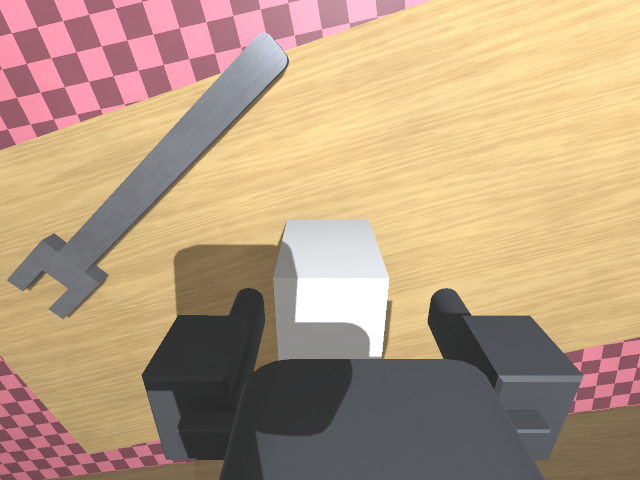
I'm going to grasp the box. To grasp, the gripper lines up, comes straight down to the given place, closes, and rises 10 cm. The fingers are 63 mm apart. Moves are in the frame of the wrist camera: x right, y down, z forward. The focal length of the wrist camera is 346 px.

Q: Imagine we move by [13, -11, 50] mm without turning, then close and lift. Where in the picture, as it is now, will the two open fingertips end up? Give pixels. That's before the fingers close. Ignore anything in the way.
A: [304, 270] and [423, 270]

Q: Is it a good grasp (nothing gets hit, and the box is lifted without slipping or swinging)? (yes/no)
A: no
